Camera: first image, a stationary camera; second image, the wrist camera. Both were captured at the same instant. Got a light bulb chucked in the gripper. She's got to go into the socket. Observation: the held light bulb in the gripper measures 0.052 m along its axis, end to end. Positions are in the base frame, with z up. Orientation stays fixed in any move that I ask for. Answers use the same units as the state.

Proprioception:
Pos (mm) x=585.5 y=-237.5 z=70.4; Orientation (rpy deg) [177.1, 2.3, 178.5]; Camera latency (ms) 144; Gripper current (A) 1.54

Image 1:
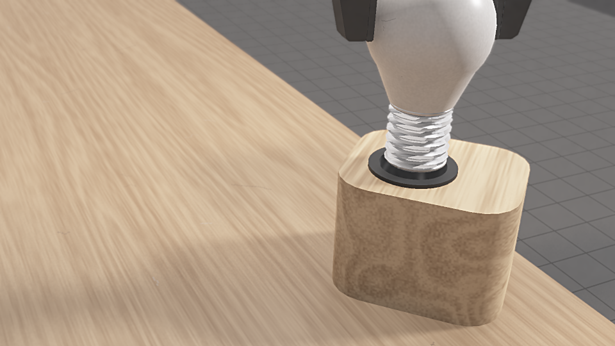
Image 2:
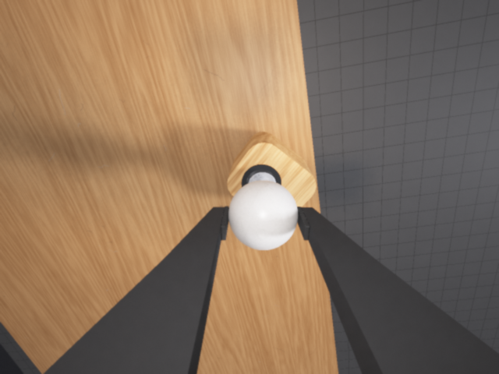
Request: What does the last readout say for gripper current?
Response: 1.54 A
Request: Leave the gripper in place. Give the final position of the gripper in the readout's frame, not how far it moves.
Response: x=585.5 y=-237.5 z=70.4
